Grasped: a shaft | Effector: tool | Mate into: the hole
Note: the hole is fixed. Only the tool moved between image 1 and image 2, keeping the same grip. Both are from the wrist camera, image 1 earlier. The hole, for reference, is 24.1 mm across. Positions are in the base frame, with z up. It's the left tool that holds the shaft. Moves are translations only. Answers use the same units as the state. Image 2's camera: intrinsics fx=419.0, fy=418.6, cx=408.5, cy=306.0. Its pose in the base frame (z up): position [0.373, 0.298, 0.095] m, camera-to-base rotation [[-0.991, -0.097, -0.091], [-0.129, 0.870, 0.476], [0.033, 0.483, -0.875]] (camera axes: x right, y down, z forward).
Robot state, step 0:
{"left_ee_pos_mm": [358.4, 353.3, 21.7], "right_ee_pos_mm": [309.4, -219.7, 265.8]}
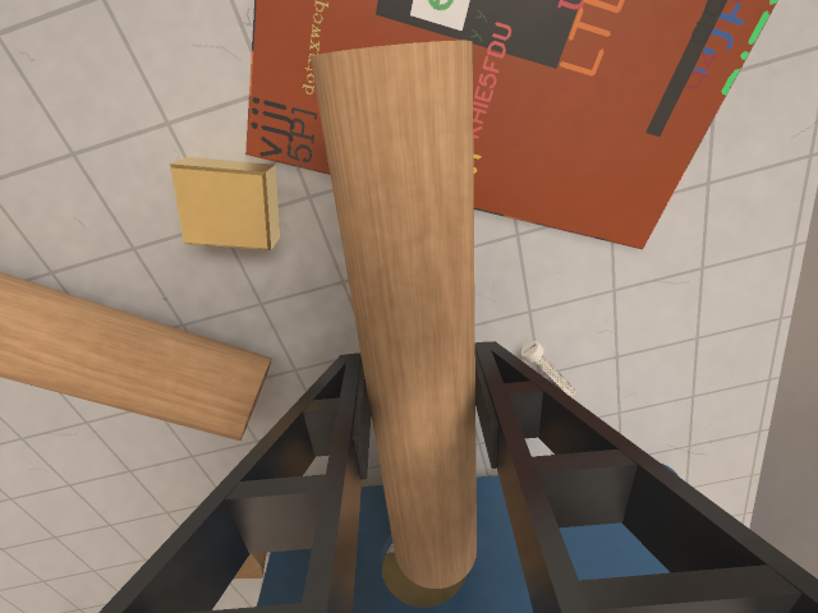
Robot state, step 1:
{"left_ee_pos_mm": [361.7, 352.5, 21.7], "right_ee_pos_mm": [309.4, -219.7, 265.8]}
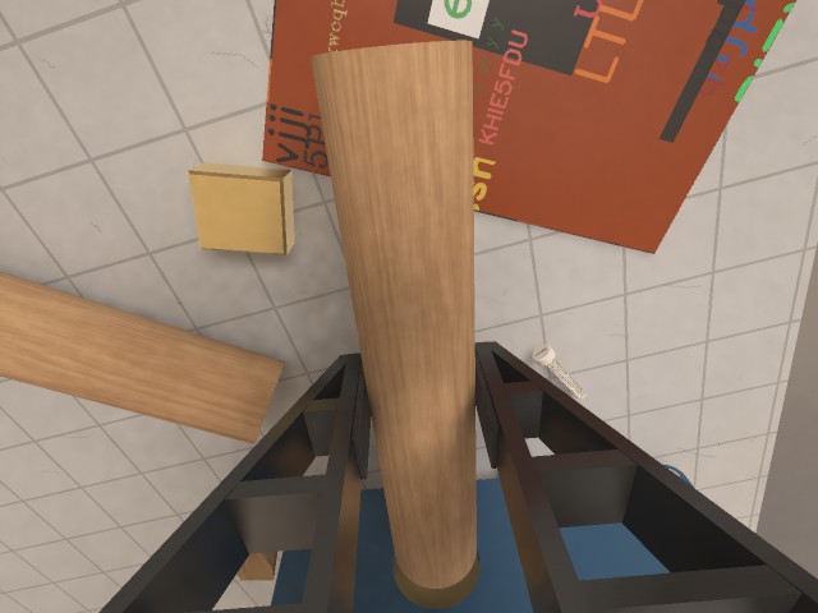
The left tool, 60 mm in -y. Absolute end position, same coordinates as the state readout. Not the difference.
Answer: [361.7, 292.5, 21.7]

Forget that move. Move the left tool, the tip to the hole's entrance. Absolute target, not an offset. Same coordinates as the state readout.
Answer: [360.1, 361.0, 20.8]
